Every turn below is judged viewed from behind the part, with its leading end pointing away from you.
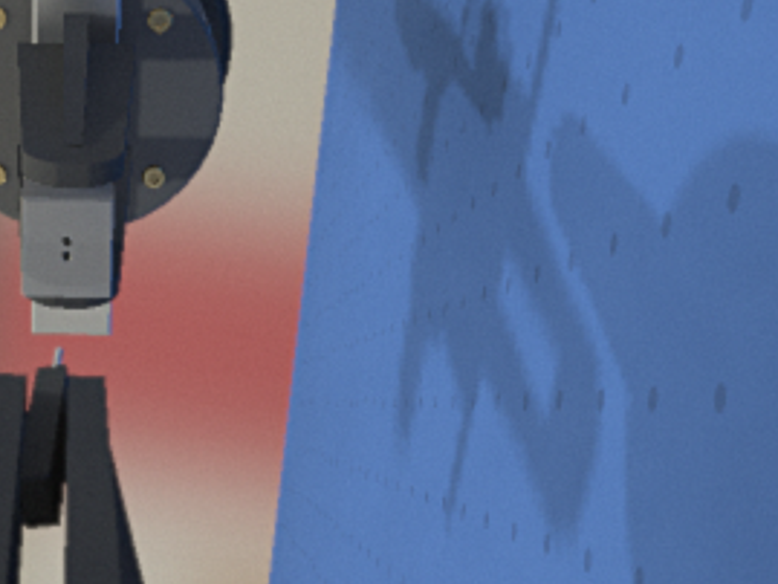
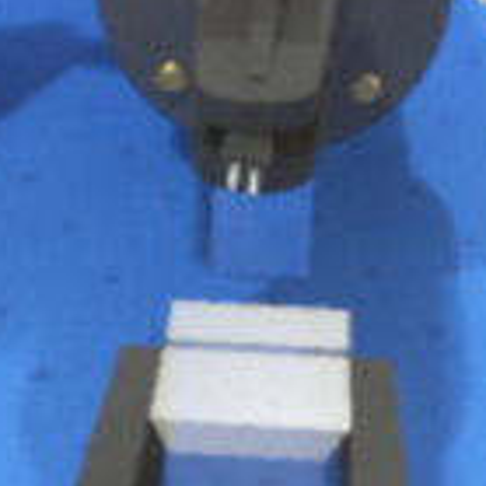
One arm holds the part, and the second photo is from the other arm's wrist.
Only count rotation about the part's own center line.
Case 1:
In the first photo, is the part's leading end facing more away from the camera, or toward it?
away
